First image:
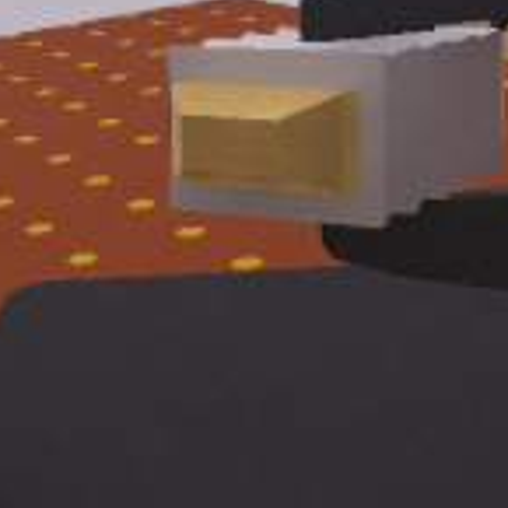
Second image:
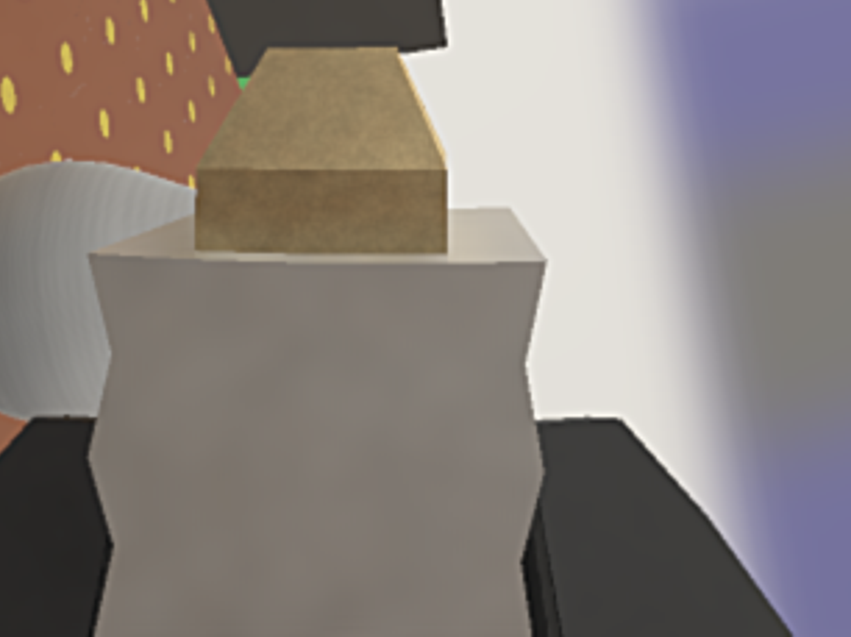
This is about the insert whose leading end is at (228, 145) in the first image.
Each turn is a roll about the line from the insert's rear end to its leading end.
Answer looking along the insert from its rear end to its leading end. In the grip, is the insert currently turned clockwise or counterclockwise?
Counterclockwise
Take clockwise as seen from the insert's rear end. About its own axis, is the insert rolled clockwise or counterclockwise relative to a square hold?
Counterclockwise
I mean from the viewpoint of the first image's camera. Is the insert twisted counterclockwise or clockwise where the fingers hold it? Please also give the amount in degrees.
Clockwise, 5.6°
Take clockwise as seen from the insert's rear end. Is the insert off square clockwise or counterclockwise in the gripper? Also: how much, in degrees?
Counterclockwise, 5.6°
